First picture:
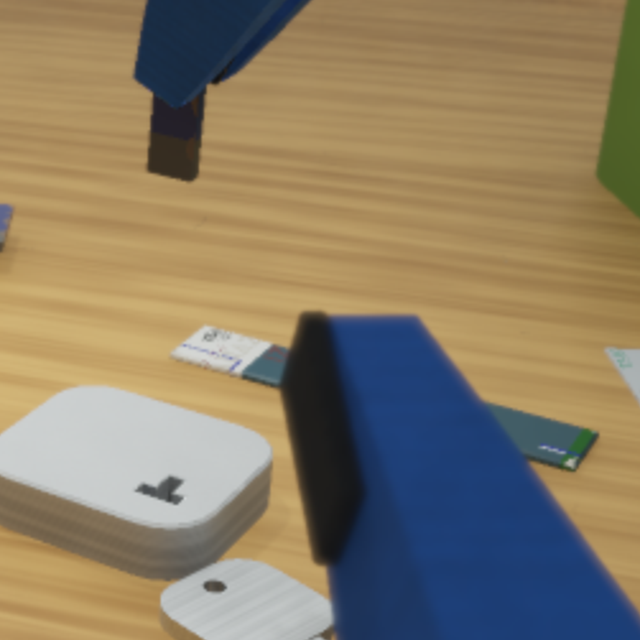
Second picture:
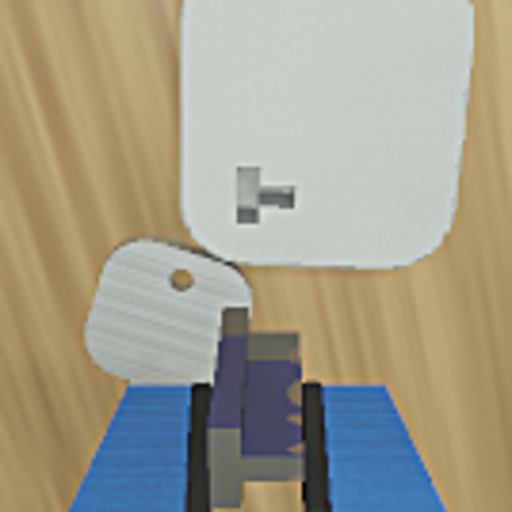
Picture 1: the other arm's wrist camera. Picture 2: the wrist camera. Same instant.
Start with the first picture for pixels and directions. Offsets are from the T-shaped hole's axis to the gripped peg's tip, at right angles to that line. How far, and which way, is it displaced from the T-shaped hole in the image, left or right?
2 mm left
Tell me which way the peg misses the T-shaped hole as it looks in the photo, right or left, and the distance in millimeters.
Left, 2 millimeters
